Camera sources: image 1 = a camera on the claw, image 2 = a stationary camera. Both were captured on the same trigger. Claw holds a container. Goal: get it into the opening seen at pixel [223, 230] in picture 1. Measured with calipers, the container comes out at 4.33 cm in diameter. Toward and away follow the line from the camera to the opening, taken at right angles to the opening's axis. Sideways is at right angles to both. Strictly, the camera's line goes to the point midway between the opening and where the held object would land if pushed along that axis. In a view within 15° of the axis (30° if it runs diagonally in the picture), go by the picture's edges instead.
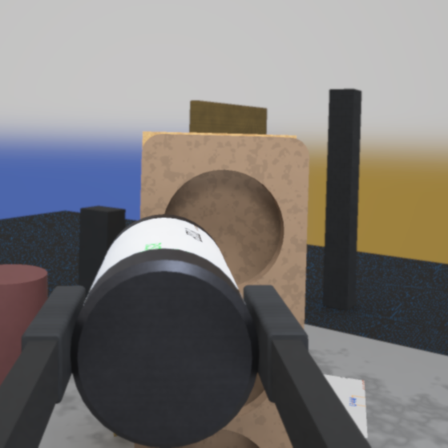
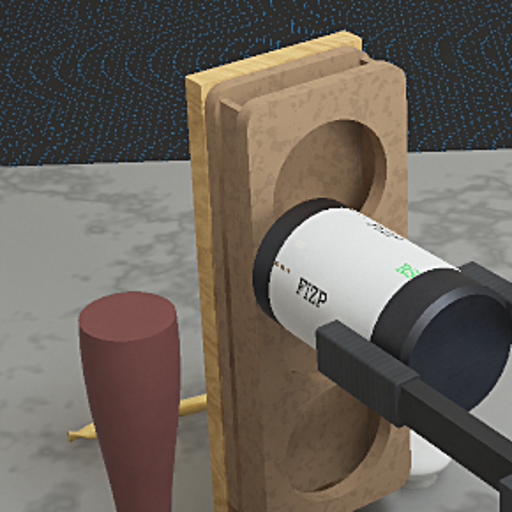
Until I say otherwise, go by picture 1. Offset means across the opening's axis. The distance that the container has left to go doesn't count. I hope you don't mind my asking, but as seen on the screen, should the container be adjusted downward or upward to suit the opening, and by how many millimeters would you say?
Upward, 13 mm
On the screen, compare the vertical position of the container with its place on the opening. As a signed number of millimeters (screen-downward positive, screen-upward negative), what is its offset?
+13 mm
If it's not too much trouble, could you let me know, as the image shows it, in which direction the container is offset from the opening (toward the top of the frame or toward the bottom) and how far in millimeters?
Toward the bottom of the frame, 13 mm
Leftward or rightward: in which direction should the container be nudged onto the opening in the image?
Rightward
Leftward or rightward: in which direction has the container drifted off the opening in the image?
Leftward
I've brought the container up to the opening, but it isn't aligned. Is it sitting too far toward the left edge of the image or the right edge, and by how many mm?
The left edge, 23 mm
